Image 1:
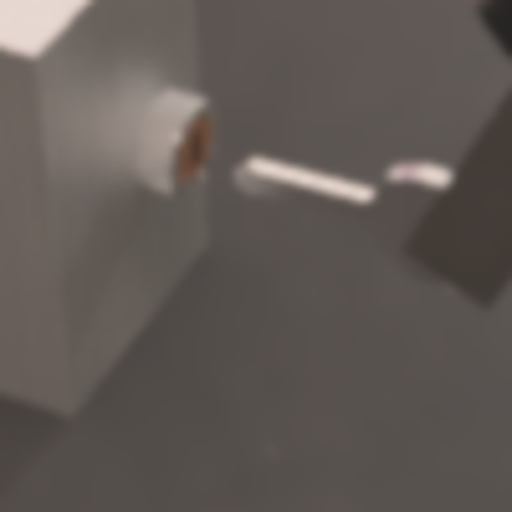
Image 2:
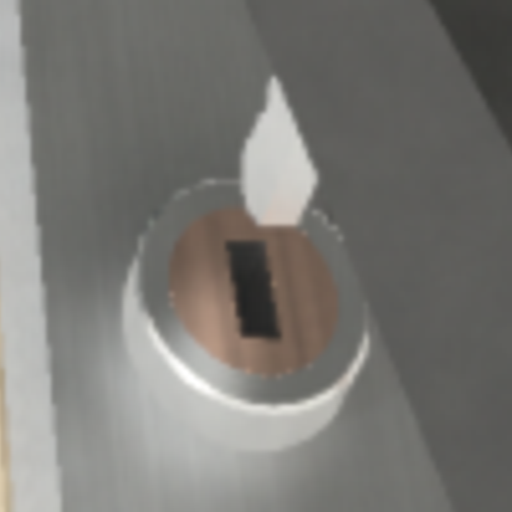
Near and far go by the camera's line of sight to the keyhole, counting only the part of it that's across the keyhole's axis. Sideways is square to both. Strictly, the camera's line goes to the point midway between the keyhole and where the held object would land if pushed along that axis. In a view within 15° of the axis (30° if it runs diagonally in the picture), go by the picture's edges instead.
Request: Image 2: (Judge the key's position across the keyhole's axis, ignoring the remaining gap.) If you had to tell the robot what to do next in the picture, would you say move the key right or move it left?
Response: I'd say move it right.
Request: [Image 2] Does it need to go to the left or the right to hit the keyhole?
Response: right
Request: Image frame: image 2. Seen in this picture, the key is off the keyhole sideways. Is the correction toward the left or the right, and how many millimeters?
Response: Toward the right, 1.7 mm
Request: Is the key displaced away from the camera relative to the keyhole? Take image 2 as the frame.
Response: Yes
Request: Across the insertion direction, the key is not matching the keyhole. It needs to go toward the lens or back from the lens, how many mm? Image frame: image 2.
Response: Toward the lens, 2.9 mm.
